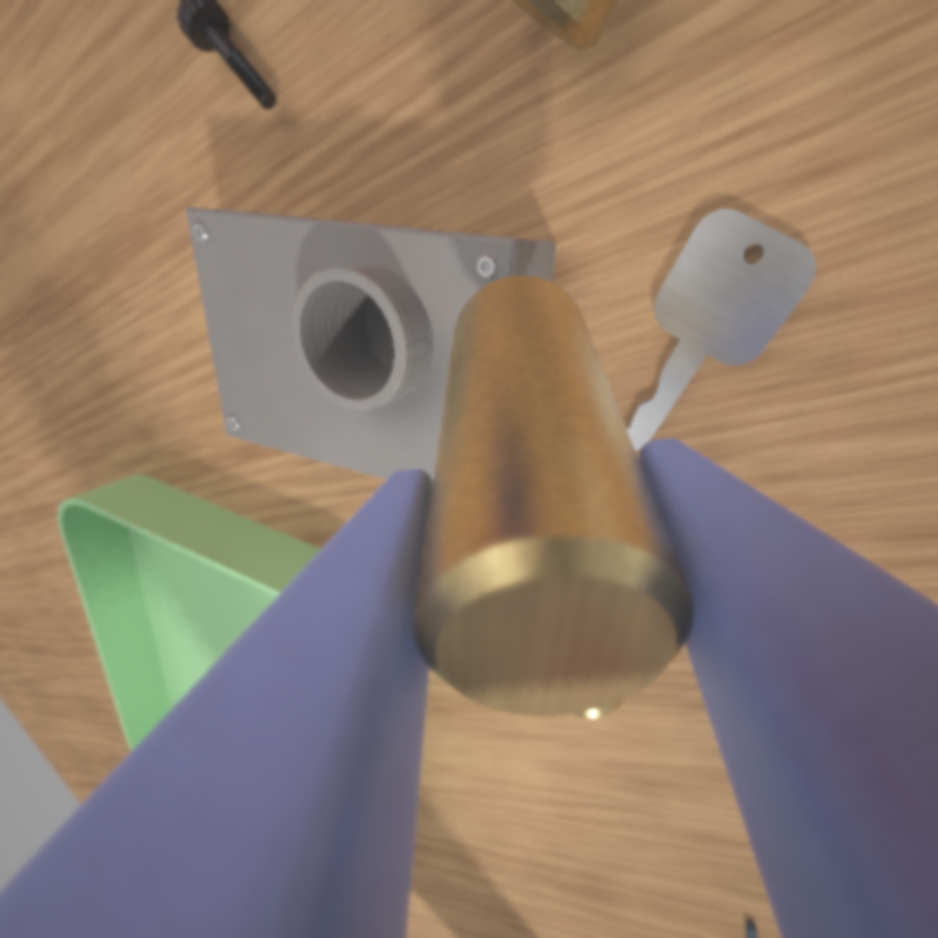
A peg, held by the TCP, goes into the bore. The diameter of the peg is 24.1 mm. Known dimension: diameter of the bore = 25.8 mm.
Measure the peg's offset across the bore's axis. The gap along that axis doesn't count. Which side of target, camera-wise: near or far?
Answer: Near.
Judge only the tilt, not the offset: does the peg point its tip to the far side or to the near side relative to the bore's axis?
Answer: far side
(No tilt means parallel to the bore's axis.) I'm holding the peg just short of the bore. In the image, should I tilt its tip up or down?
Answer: Down
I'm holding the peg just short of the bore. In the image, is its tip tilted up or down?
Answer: Up
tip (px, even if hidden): (519, 341)
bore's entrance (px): (345, 343)
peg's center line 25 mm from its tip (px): (527, 410)
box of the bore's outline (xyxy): [299, 280, 394, 400]
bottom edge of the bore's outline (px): (365, 399)
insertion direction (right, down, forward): [0.38, -0.41, 0.83]
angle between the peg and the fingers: 0.0 deg
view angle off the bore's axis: 39.7 deg
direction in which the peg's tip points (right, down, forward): [-0.02, -0.65, 0.76]
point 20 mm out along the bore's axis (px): (279, 358)
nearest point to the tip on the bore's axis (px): (327, 347)
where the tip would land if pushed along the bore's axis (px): (530, 337)
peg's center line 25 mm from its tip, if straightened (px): (456, 366)
